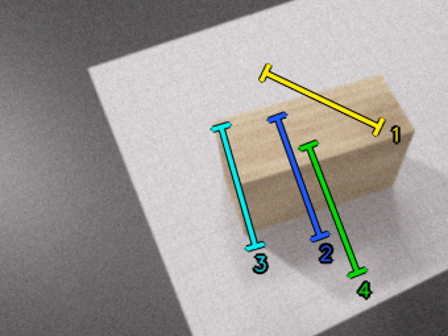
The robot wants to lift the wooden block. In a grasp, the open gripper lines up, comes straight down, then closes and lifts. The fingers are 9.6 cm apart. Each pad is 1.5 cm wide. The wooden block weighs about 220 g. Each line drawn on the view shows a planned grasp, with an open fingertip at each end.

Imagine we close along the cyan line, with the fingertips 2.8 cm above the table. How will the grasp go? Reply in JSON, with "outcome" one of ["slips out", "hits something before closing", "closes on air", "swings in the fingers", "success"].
{"outcome": "success"}
